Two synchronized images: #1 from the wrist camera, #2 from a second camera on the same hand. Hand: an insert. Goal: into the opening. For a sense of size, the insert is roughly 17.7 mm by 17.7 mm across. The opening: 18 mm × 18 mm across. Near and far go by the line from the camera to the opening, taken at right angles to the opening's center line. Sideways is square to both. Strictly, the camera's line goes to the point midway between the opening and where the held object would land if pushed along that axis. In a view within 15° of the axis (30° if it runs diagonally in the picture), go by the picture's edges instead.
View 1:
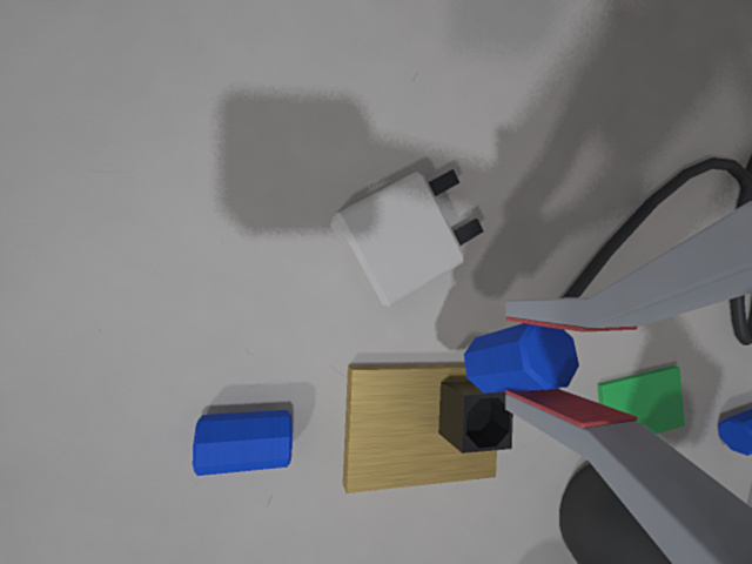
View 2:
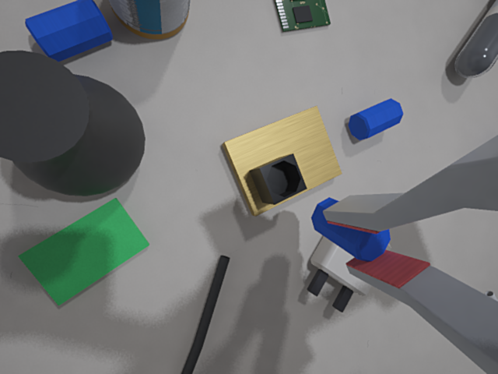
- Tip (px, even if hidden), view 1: (487, 364)
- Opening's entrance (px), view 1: (488, 422)
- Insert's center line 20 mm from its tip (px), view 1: (525, 357)
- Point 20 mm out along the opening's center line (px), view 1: (523, 444)
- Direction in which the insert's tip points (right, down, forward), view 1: [-0.29, 0.29, 0.91]
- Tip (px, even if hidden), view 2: (325, 214)
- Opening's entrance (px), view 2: (284, 178)
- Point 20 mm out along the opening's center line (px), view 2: (302, 177)
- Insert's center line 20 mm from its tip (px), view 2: (354, 231)
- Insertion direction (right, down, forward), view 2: [-0.28, 0.00, 0.96]
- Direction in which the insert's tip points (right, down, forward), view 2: [-0.38, -0.26, 0.89]
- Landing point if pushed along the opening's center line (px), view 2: (313, 212)
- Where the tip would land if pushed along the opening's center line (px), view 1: (469, 358)

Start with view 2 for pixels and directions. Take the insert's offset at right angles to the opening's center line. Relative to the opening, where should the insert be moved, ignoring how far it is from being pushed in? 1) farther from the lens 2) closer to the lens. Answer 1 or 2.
2

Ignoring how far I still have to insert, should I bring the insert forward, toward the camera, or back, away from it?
I should bring it forward.

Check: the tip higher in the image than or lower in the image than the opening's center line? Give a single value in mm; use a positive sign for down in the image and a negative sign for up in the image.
16.8

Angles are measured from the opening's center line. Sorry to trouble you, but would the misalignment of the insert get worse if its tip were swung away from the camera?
No

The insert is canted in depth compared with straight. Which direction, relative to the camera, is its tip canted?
Toward the camera

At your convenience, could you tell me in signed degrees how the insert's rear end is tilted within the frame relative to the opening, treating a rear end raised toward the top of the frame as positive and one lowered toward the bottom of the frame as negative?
-15°
